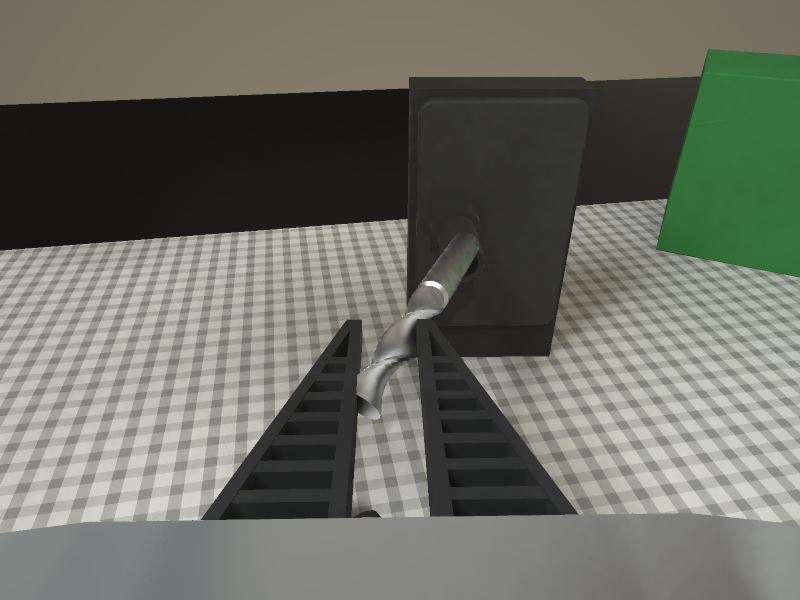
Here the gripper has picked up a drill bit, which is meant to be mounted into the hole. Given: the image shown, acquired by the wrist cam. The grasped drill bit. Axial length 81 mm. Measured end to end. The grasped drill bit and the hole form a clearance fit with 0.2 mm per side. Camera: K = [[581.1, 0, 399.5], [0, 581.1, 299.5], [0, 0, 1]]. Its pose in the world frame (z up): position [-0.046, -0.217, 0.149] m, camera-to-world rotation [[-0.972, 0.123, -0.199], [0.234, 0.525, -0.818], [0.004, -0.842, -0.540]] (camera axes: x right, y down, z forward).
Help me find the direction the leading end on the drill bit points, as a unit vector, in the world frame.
[-0.54, -0.84, -0.08]
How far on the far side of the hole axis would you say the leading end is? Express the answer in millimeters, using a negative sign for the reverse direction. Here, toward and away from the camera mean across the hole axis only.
-7.1
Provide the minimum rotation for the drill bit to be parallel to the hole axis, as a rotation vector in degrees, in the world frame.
[-5, 1, 20]
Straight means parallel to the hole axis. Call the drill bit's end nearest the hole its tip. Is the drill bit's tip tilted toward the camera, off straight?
No.
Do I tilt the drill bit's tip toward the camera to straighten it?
Yes.
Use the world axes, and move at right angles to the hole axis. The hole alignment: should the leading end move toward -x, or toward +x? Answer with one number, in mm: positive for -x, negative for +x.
0.0
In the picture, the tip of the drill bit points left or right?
right
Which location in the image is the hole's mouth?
x=463, y=264
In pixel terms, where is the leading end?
x=465, y=244
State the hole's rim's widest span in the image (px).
29
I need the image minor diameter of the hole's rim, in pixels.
25
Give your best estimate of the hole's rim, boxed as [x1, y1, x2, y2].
[449, 251, 478, 276]
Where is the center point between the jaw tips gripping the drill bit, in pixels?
x=389, y=329
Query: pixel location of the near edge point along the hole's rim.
x=460, y=252
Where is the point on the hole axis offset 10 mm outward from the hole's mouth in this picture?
x=467, y=281
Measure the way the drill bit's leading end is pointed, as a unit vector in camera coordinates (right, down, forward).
[0.33, -0.44, 0.84]
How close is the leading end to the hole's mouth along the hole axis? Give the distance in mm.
1.3 mm
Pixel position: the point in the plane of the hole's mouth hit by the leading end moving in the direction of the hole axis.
x=465, y=242
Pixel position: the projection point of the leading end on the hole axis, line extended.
x=464, y=266
